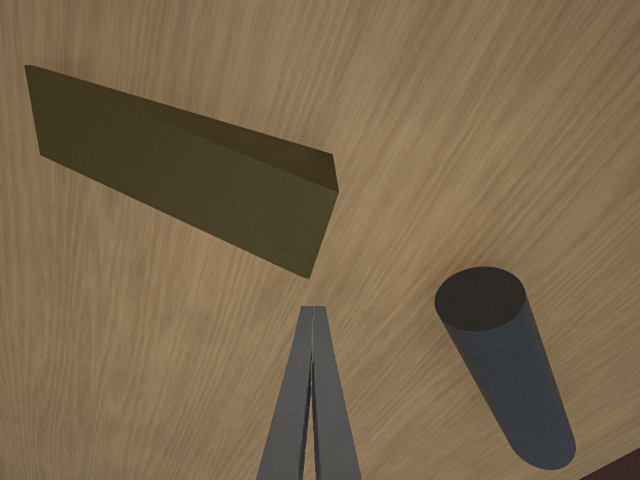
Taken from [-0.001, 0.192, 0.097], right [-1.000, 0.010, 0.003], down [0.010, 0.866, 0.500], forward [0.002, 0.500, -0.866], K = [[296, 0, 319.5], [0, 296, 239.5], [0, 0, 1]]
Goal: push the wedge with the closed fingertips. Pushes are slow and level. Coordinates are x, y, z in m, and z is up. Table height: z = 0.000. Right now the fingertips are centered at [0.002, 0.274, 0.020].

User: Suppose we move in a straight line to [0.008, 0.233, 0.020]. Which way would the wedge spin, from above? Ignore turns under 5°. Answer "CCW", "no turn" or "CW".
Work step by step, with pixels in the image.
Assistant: The push goes from [312, 329] to [287, 230].
In the image, it goes mostly up.
The center of mass is at [218, 175]. Projected to the push's height, it's at [210, 184].
The push's line passes right of the center of mass.
Pushing up, right of the center of mass, turns it counterclockwise.
Answer: CCW
